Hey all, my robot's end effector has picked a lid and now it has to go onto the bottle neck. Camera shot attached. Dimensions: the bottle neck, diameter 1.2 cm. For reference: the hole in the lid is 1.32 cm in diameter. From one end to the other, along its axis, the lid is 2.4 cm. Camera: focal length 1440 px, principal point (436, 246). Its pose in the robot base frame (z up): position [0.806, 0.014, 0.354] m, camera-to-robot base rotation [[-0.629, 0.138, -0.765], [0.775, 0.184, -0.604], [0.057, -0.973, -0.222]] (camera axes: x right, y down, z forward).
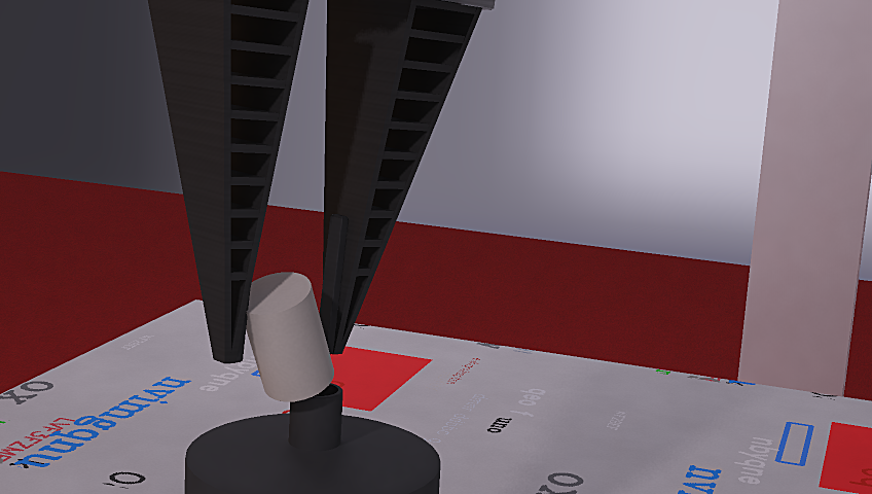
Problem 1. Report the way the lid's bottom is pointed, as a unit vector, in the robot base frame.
[-0.39, -0.02, -0.92]
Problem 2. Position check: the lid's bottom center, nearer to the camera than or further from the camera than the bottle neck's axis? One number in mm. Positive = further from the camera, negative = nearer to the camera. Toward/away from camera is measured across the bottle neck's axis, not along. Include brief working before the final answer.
Bottom at (299, 380), bottle neck at (316, 389)
Gap along the axis ≈ 3.2 mm
Pushed straight on, it lands at (298, 393)
Its miss has a component of 5.0 px nearer to the camera
Scale that way ≈ 1.42 px/mm
Offset = 5.0 / 1.42 = 3.5 mm
Answer: -3.5
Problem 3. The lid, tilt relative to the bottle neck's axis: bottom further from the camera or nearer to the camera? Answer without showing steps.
Further
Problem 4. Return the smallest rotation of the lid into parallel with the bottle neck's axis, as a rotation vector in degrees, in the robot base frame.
[1, -23, 0]
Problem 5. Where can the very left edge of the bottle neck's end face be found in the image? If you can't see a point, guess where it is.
(290, 388)
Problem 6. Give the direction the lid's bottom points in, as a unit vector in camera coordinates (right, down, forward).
[0.18, 0.84, 0.51]
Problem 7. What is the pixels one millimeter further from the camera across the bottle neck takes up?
1.4
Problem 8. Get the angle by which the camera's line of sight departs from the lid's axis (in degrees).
55
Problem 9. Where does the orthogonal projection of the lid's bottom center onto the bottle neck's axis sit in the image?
(317, 375)
